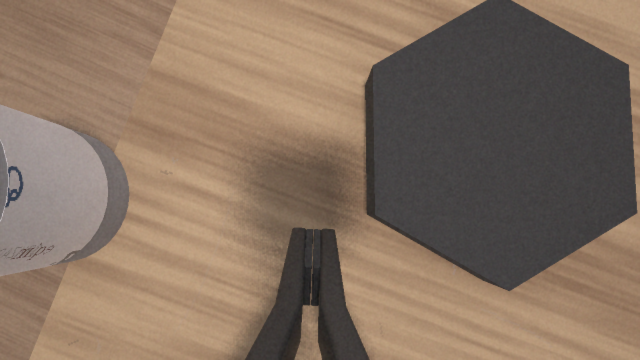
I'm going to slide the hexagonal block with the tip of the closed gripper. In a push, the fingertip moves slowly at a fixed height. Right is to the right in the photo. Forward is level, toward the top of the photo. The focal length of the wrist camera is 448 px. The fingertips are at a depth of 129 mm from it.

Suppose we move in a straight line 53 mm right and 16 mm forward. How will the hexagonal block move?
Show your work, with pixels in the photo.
The push goes from [312, 247] to [493, 193].
In the photo, it goes mostly right.
The center of mass is at [490, 143]. Projected to the push's height, it's at [495, 141].
The push's line passes below the center of mass.
Pushing right, below the center of mass, turns it counterclockwise.
Answer: It slides, and turns counterclockwise by about 15° (seen from above).

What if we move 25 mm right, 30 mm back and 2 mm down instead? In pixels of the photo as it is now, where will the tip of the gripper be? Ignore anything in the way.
[400, 351]

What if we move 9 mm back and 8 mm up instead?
[312, 285]
